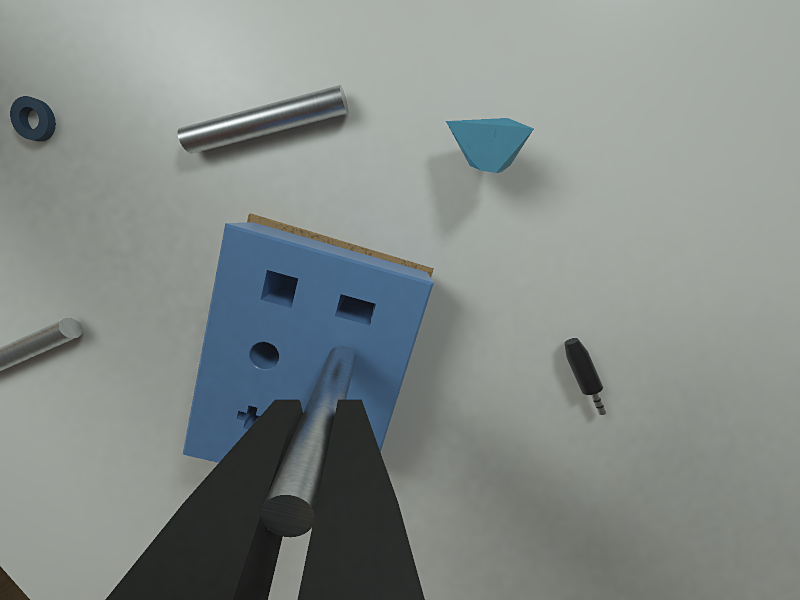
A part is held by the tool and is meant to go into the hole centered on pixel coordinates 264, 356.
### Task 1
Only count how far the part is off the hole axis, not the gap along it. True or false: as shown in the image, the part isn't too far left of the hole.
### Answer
True
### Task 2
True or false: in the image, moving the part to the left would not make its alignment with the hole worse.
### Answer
True
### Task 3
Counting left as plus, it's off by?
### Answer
-33 mm
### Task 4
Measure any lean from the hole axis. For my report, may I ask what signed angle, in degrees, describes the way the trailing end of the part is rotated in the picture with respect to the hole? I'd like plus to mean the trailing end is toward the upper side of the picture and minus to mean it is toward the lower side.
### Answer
-4.1°
